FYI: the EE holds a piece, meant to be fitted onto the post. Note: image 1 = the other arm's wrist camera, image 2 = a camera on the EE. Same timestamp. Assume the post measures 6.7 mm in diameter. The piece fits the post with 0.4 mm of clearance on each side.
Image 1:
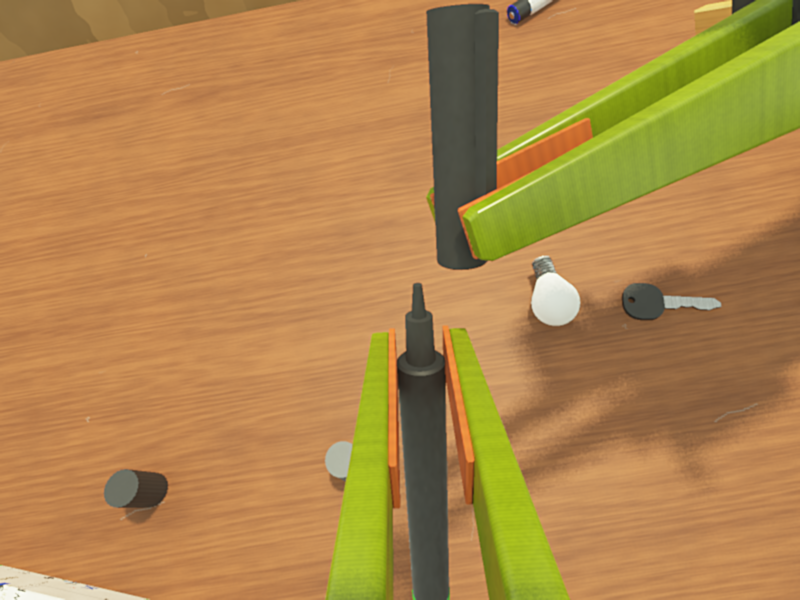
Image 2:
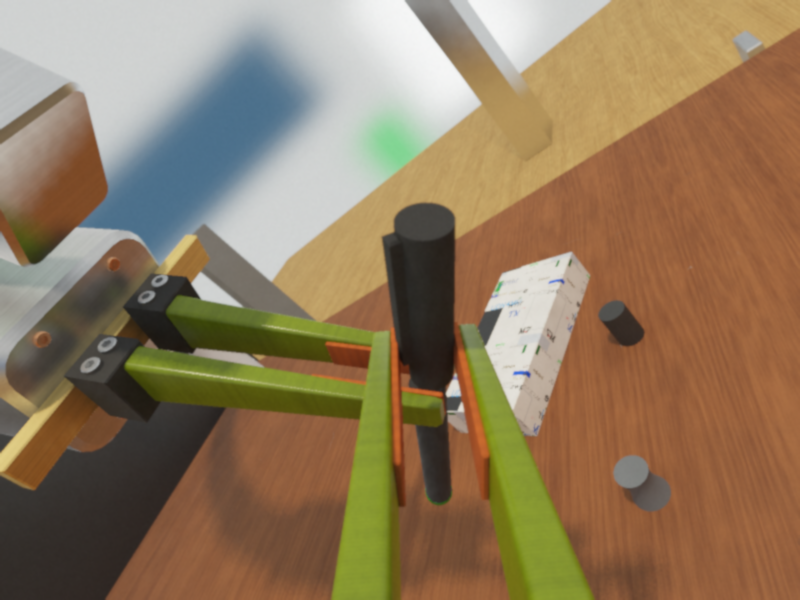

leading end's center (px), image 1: [462, 261]
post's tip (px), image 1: [417, 284]
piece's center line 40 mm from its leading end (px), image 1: [458, 53]
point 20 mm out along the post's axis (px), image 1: [413, 189]
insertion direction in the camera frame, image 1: [0.05, 0.90, 0.44]
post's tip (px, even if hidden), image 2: [423, 344]
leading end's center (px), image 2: [431, 372]
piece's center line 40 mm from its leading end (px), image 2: [425, 250]
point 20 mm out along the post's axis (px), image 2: [417, 293]
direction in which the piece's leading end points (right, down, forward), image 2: [0.07, 0.69, 0.72]
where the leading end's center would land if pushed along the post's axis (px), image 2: [432, 378]
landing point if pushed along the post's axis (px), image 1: [462, 273]

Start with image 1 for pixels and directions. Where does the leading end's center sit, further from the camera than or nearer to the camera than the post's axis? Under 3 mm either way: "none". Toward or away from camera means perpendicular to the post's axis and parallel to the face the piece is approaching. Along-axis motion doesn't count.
further

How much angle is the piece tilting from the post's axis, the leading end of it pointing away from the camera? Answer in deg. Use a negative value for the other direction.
-1

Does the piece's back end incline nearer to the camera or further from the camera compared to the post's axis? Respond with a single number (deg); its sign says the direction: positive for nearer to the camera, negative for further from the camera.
-1
